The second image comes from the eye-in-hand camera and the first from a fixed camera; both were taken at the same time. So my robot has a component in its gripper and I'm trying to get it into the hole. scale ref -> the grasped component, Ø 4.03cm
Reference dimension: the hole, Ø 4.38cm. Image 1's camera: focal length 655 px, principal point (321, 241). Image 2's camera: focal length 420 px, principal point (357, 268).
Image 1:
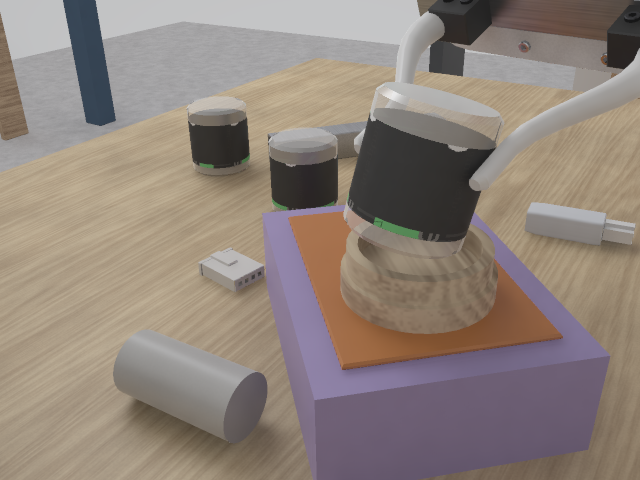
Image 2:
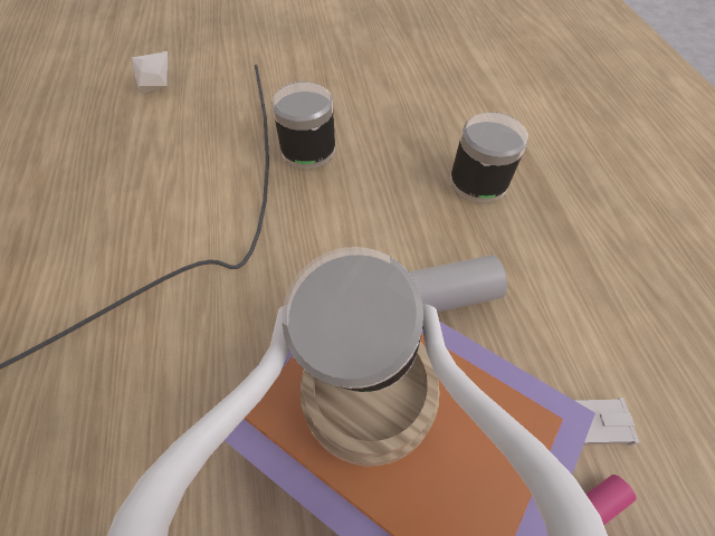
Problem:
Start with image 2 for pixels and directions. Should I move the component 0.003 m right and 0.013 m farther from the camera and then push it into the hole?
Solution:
No. That move goes the wrong way. Tilt the component's top 5° right and 14° farther from the camera, pivoting on its leading end. Shift the component 0.003 m right and 0.013 m closer to the camera. Then push it straight in.
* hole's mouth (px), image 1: (419, 243)
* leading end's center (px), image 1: (400, 234)
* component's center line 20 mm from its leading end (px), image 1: (417, 177)
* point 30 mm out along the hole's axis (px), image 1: (424, 163)
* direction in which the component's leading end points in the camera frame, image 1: [-0.23, 0.90, 0.38]
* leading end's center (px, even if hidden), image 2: (365, 337)
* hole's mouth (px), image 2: (370, 380)
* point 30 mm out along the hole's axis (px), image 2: (372, 352)
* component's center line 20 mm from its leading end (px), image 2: (360, 328)
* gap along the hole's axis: 0.010 m
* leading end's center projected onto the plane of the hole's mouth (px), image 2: (365, 346)
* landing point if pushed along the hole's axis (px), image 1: (399, 259)
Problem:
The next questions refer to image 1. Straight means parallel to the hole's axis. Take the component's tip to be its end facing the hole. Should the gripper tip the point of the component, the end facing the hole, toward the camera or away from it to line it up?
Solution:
Away from it
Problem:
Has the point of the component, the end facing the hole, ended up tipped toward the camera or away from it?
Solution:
Toward the camera
